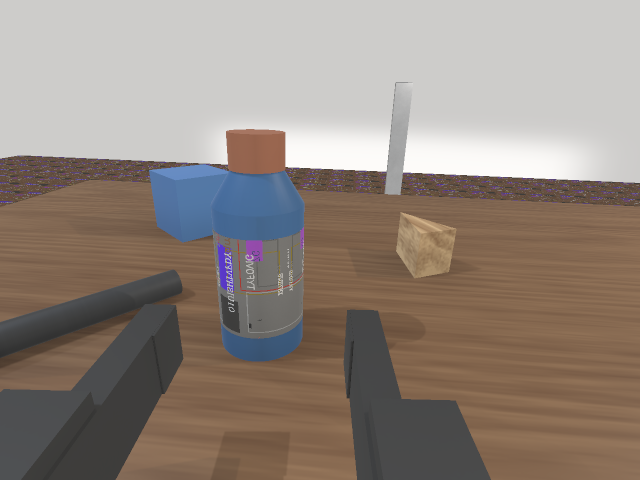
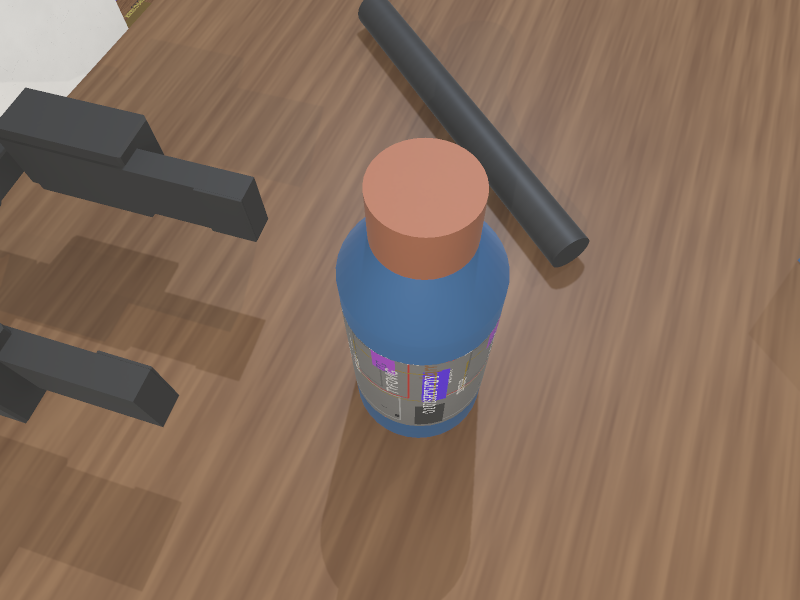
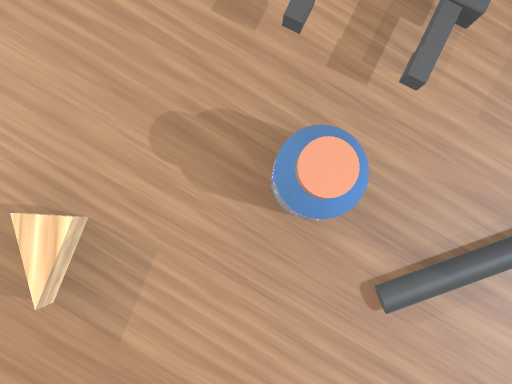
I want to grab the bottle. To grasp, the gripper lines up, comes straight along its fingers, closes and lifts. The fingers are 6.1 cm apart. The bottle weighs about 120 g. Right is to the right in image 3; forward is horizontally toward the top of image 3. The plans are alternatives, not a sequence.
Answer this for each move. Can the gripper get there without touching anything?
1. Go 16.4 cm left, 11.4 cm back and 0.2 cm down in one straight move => No.
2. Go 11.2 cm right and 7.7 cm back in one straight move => Yes.
